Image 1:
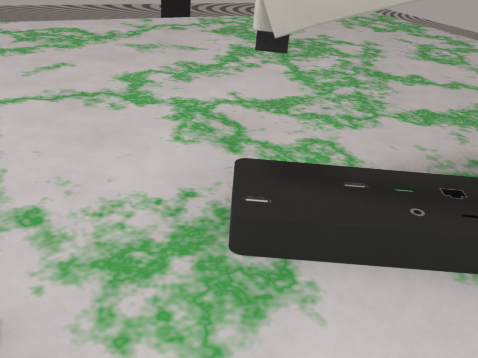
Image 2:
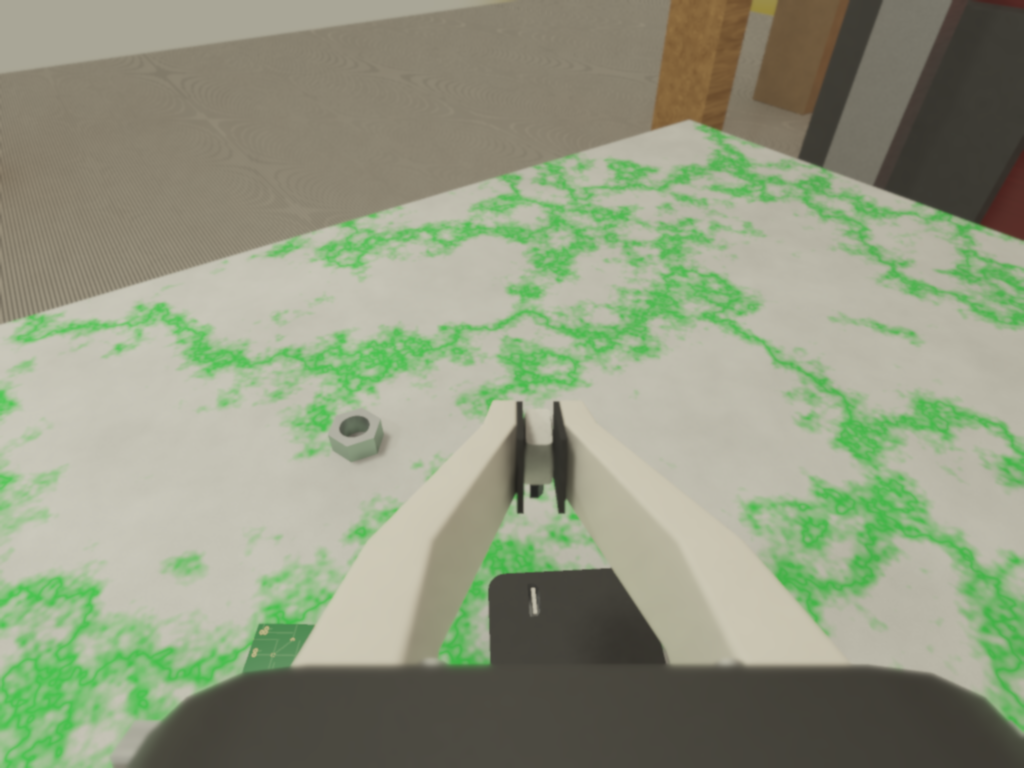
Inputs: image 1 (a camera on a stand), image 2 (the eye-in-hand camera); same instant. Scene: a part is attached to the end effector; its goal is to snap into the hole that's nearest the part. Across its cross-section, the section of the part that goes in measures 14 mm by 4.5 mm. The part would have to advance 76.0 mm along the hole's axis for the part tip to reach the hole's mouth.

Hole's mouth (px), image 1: [256, 199]
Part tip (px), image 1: [271, 50]
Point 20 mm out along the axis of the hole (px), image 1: [260, 164]
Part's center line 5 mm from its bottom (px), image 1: [272, 39]
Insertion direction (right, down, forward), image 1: [-0.08, 0.88, 0.47]
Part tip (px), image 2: [536, 481]
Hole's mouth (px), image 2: [534, 599]
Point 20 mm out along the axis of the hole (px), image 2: [535, 574]
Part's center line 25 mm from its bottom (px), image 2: [538, 428]
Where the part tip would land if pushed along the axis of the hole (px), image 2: [530, 596]
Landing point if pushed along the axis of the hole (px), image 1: [254, 200]
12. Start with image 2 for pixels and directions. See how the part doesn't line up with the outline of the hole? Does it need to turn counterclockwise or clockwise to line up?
counterclockwise
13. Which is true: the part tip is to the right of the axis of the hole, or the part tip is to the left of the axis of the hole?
Left
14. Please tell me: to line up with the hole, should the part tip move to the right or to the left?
Right
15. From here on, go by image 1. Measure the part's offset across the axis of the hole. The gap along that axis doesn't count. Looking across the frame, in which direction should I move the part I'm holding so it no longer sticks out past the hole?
To the right.
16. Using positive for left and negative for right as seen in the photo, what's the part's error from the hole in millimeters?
+1.2 mm
